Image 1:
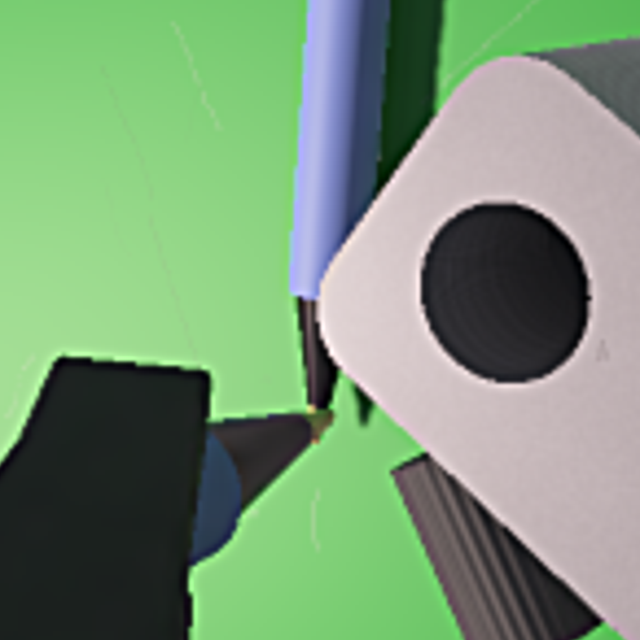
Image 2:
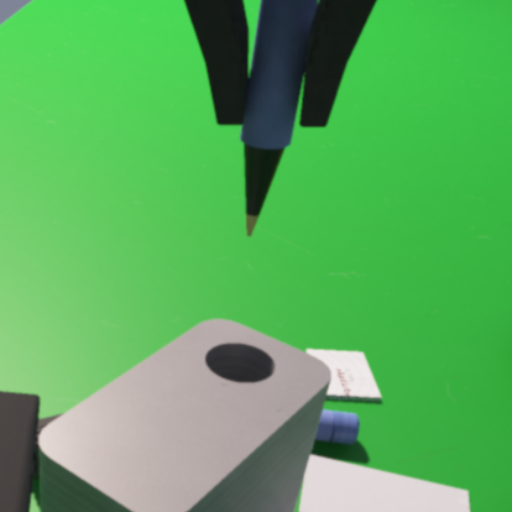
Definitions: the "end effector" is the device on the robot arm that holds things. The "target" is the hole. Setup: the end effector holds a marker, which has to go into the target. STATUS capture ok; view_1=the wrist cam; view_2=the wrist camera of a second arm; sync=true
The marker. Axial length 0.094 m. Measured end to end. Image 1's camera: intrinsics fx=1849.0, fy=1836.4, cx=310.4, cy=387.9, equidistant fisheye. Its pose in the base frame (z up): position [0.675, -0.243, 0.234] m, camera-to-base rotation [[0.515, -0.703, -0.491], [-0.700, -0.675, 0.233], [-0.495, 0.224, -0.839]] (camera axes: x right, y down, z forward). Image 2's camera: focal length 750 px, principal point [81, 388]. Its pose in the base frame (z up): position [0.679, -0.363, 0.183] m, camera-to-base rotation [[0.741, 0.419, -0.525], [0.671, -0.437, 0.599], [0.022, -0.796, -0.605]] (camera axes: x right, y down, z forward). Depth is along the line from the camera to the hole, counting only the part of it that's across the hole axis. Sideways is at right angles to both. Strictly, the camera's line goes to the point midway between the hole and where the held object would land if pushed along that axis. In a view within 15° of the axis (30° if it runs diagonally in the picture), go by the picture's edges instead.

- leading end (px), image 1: [330, 415]
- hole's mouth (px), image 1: [503, 293]
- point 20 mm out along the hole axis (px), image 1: [416, 331]
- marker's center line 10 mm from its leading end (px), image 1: [269, 444]
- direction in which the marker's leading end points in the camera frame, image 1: [0.50, -0.22, 0.84]
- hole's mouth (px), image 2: [240, 362]
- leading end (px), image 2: [249, 235]
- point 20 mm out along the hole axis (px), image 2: [251, 299]
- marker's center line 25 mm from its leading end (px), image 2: [266, 132]
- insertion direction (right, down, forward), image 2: [-0.02, 0.80, 0.60]
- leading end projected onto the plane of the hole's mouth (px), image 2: [227, 363]
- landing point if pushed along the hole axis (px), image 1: [511, 327]
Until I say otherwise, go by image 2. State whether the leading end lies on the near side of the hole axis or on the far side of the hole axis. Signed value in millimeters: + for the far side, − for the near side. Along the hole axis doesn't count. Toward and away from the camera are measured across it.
-1.5
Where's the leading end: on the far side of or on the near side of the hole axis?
near side
